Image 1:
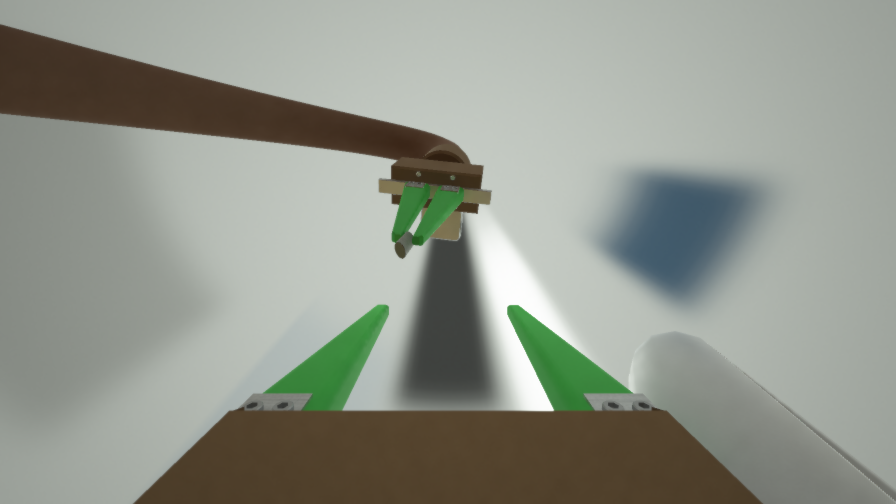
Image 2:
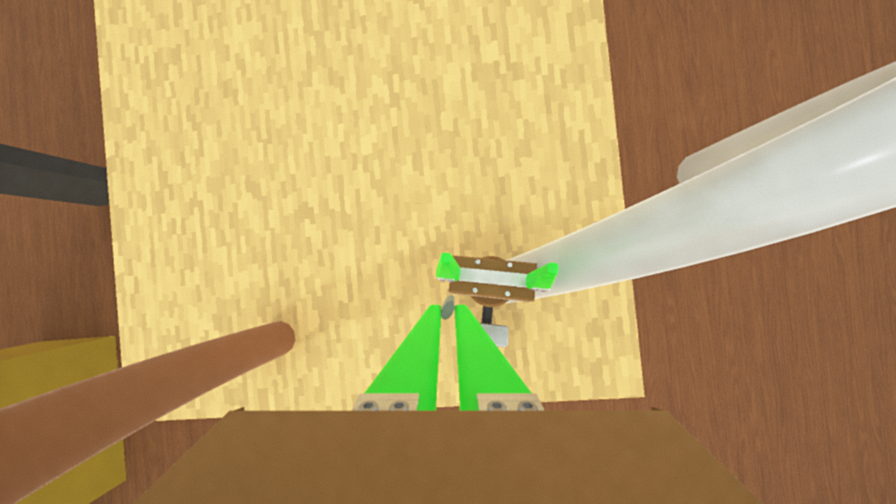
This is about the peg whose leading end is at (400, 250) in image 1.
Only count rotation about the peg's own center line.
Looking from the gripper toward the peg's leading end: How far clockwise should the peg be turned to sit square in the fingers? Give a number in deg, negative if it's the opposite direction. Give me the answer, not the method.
-24
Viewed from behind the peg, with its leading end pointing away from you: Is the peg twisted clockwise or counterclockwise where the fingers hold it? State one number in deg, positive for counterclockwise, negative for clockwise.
-24
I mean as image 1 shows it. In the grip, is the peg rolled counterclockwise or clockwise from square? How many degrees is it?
Counterclockwise, 24 deg
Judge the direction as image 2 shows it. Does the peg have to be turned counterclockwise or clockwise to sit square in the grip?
Counterclockwise
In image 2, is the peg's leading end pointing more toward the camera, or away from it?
Away
